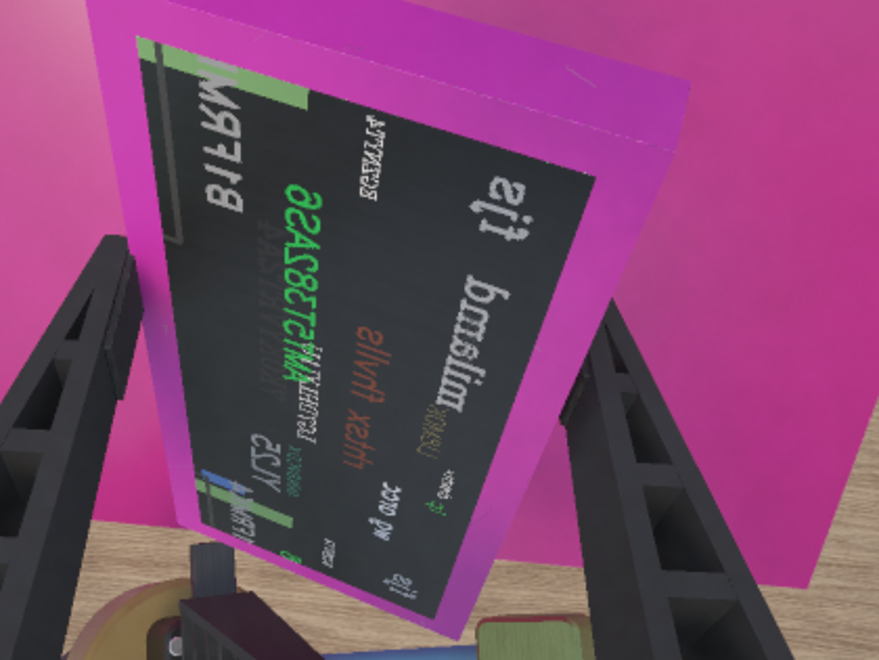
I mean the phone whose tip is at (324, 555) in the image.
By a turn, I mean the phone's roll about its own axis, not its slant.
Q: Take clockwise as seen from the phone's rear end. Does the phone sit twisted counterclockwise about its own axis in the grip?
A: no

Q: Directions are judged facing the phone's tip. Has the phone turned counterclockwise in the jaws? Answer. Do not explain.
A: yes

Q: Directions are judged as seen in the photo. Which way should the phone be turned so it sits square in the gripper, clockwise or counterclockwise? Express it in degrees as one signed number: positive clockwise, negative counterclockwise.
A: -20
